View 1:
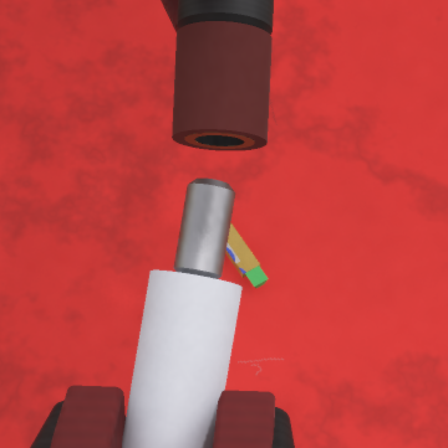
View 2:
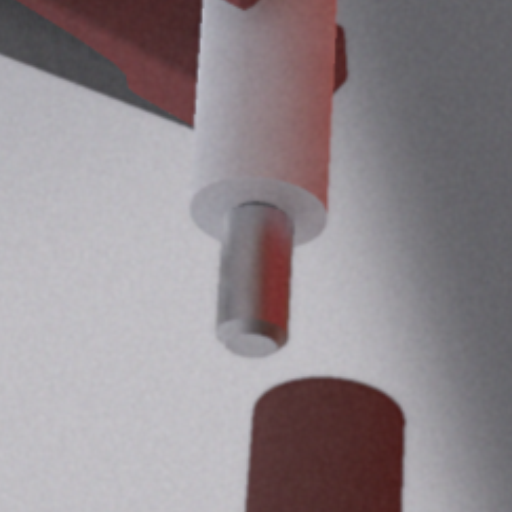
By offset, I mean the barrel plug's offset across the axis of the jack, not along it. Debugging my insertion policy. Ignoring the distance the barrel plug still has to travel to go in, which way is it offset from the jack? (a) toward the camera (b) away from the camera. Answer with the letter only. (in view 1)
a
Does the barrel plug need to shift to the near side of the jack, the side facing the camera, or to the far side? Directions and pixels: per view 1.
far
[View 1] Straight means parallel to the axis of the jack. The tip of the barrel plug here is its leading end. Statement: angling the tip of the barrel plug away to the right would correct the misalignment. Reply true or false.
false
